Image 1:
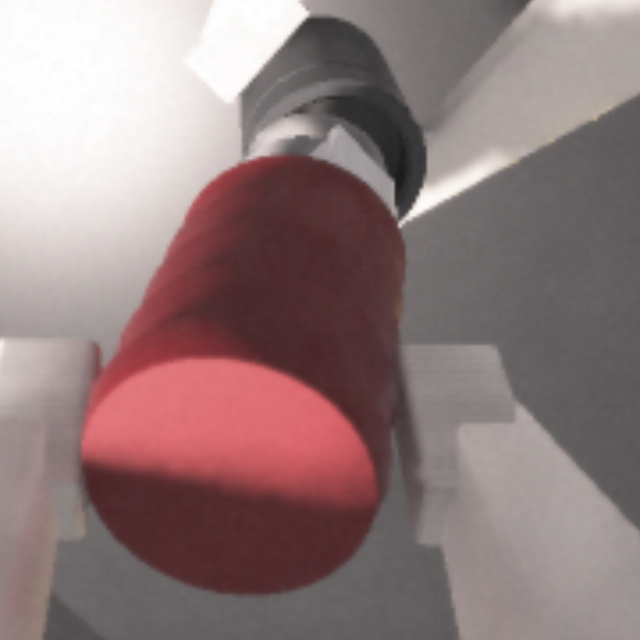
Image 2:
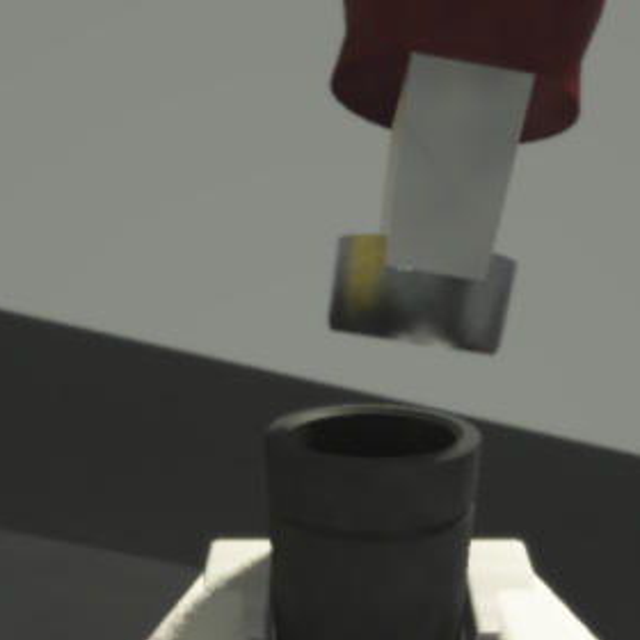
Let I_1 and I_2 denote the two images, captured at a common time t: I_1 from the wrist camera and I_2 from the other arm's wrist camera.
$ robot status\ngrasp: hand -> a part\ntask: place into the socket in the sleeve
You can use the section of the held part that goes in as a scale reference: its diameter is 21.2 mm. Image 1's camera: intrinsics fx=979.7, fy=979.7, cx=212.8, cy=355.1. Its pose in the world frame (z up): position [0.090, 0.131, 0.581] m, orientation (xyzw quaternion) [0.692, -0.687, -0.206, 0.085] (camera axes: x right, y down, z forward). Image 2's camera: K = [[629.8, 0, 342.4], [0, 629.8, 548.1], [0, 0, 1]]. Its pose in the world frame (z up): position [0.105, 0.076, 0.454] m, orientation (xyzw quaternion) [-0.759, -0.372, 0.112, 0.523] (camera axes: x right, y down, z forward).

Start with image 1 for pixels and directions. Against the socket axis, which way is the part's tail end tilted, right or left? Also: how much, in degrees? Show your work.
Tip at (312, 184)
50 mm back along its center line: (256, 376)
If it were straight, that would be at (354, 384)
The difference has a component of 92.8 px left
At about 10.26 px/mm, that's 92.8 / 10.26 = 9.0 mm
Its tail end leans asin(9.0 / 50) = 10° that way, so its tip points right
=> left, 10°
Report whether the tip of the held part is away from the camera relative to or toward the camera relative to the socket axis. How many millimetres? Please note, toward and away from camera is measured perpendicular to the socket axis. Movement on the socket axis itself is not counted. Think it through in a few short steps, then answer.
Image 1: tip at (312, 184), socket at (335, 171)
Image 2: tip at (411, 342), socket at (371, 429)
Let g be the gap along the axis, d the offset away from image 1's camera, and s the offset to the right in image 1
s ≈ -3.6 mm
In image 1 it looks 0.8 mm out along the axis: 0.39 g + 0.92 d + 0.03 s = 0.8
In image 2 it looks 10.5 mm out along the axis: 0.96 g + 0.13 d - 0.24 s = 10.5
Solving: g = 10.5 mm, d = -3.5 mm
=> toward, 3.5 mm
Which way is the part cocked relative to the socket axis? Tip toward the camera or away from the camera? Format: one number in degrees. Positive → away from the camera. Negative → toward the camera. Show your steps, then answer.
Tip at (312, 184)
50 mm back along its center line: (256, 376)
If it were straight, that would be at (354, 384)
The difference has a component of 24.5 px toward the camera
At about 8.51 px/mm, that's 24.5 / 8.51 = 2.9 mm
Its tail end leans asin(2.9 / 50) = 3° that way, so its tip points away from the camera
=> +3
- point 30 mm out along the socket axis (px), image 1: (359, 262)
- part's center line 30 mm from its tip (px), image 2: (461, 52)
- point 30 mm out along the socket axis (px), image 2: (377, 155)
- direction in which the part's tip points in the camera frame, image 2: [-0.14, 0.94, 0.32]
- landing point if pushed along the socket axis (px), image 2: (407, 426)
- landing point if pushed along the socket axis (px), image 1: (307, 157)
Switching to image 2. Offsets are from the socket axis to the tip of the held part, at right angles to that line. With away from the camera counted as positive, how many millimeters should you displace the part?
-1.7 mm
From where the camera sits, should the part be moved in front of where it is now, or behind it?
in front
